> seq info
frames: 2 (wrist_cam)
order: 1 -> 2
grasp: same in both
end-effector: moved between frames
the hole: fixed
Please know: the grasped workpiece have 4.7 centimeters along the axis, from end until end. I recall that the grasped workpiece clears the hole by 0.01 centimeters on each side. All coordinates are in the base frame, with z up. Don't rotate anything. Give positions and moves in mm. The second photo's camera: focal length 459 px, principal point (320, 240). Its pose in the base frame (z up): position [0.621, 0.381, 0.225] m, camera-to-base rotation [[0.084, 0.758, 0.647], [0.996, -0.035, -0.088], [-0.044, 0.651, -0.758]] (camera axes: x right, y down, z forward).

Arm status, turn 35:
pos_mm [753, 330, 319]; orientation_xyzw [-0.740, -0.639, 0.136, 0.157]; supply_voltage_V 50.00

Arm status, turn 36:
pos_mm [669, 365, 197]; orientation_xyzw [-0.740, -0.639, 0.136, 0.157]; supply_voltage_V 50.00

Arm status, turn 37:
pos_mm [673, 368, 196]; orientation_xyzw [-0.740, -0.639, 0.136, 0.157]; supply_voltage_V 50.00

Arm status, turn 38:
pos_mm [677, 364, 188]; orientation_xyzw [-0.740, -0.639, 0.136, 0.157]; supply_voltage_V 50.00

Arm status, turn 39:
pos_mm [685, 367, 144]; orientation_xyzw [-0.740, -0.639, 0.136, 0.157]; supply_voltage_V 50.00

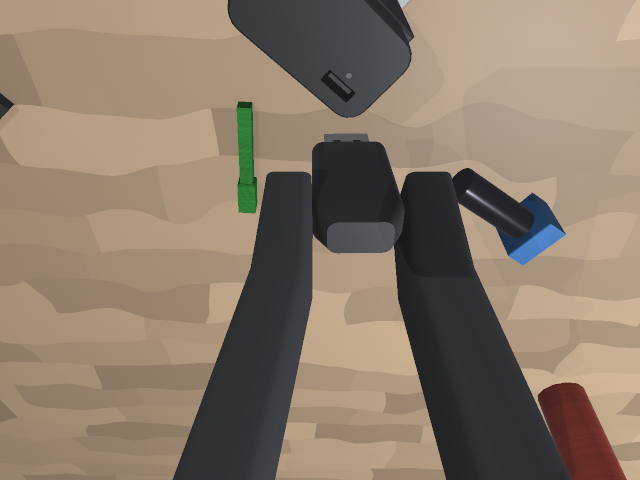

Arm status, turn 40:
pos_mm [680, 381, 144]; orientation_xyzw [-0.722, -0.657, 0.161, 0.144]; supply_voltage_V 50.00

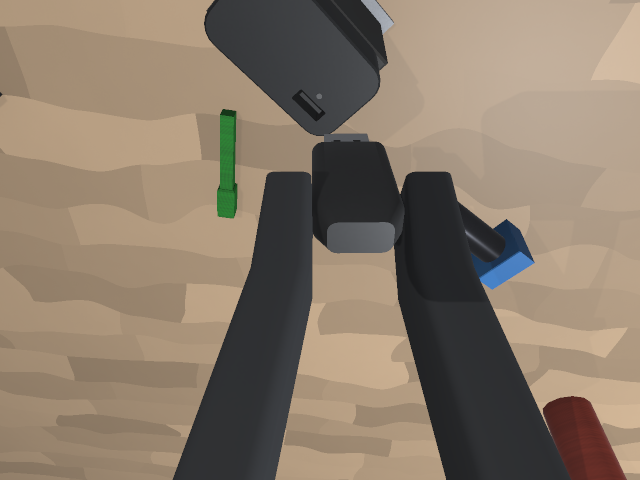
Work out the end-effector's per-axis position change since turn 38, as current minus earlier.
[3, 17, -44]

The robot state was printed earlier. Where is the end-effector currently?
[680, 381, 144]
